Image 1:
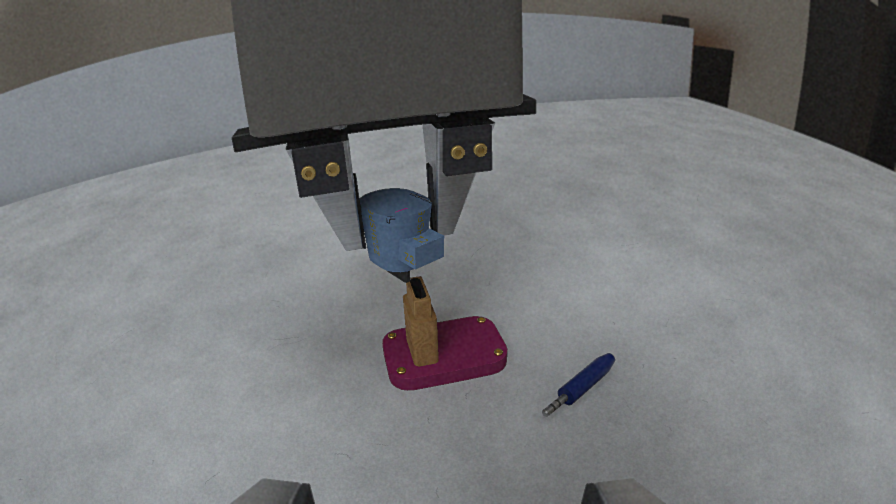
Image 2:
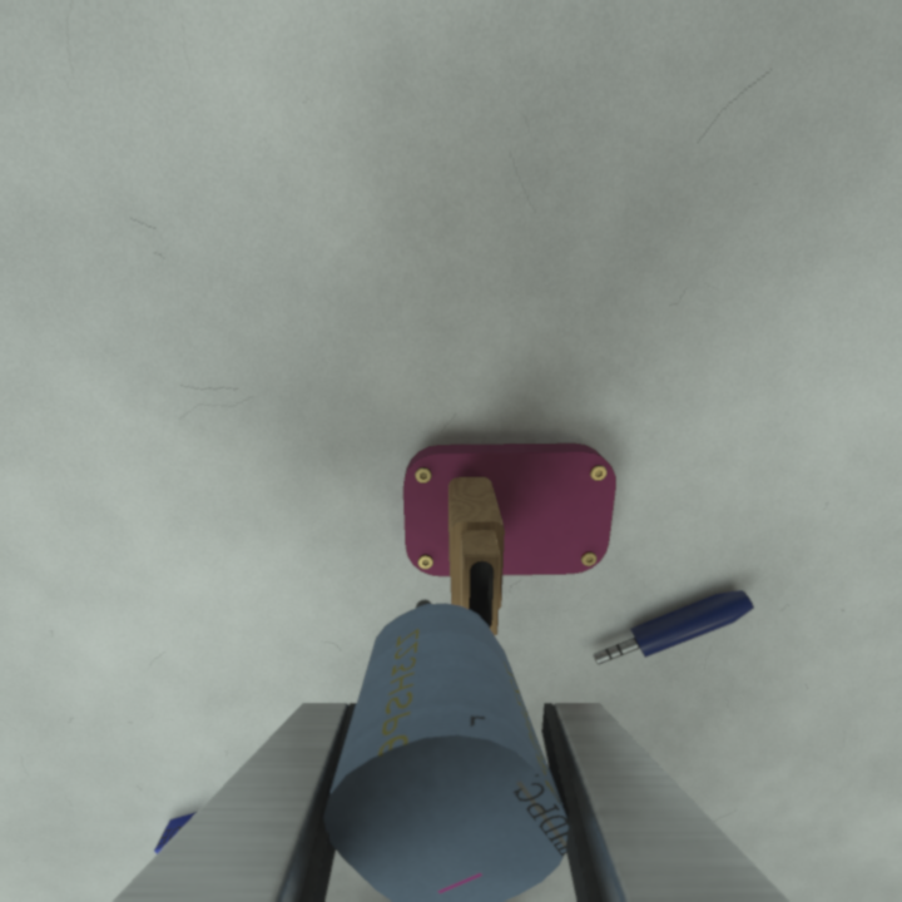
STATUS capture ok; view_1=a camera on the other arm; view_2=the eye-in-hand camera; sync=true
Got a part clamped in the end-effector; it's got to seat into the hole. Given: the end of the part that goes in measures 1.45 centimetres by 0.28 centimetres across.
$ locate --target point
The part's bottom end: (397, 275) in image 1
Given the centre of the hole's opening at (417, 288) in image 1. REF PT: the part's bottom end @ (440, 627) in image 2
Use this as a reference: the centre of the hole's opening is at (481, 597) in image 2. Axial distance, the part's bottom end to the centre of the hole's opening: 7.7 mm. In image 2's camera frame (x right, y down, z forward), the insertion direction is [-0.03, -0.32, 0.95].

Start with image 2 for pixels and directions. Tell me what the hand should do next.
Tilt the part's tail end 2° left, pivoting on its tip. Roll it 29° clockwise, as seen from its tail end. Shift the part 8.0 mm right. Then guide it straight in.
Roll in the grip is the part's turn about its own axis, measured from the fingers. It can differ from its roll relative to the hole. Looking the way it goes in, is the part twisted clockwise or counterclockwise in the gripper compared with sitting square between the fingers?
It's twisted counterclockwise in the gripper.
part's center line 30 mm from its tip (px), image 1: (395, 208)
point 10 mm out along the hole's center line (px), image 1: (416, 267)
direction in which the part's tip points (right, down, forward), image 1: [-0.01, 0.88, 0.48]
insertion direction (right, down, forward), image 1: [0.02, 0.88, 0.48]
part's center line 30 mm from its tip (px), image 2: (449, 805)
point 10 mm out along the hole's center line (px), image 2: (486, 633)
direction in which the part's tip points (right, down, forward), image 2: [-0.06, -0.32, 0.94]
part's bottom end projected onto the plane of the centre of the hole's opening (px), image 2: (439, 600)
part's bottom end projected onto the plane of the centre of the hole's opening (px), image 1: (399, 291)
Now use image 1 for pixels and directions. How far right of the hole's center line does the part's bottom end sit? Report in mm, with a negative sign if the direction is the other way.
-7.9
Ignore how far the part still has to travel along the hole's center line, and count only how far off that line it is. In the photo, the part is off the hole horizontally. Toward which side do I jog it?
The right side
